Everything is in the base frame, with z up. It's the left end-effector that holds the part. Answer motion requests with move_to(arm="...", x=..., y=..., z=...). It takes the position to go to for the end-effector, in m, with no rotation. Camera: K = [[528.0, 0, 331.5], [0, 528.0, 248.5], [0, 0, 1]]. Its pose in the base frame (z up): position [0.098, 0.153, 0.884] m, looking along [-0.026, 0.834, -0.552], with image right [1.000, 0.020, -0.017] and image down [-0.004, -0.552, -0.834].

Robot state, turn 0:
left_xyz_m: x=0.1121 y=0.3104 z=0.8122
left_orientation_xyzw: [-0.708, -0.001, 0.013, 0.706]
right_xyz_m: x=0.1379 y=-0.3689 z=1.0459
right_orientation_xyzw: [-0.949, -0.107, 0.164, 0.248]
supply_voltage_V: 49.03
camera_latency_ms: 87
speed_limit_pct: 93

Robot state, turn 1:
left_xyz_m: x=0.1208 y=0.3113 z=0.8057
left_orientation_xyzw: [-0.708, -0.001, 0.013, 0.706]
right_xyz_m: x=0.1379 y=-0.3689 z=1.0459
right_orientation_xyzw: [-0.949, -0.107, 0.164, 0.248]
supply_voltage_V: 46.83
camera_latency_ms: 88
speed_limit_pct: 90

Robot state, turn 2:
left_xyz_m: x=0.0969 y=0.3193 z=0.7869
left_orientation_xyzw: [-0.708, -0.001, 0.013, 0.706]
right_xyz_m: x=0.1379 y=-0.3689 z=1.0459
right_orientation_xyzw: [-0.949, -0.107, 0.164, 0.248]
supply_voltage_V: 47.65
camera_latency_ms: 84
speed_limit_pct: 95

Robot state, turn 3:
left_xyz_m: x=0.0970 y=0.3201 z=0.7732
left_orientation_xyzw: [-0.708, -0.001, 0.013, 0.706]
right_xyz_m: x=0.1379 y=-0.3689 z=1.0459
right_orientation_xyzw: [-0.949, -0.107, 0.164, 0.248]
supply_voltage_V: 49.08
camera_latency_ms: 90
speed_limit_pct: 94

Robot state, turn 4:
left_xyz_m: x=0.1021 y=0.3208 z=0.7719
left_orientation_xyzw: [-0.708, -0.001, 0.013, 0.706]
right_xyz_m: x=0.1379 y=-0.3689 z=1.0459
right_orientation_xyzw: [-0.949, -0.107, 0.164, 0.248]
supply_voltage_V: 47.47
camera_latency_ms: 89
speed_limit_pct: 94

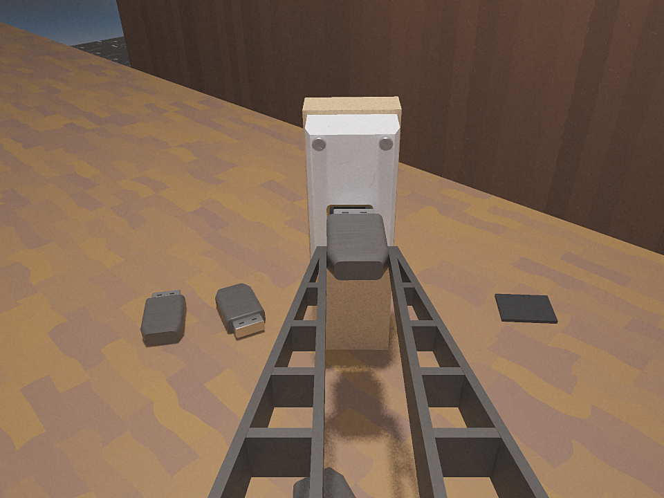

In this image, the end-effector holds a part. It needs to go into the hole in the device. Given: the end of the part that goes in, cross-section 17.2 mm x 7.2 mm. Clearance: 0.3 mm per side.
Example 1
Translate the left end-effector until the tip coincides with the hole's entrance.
move_to(arm="left", x=0.1004, y=0.3232, z=0.7711)
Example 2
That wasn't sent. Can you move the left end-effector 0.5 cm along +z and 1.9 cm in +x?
move_to(arm="left", x=0.1211, y=0.3208, z=0.7769)
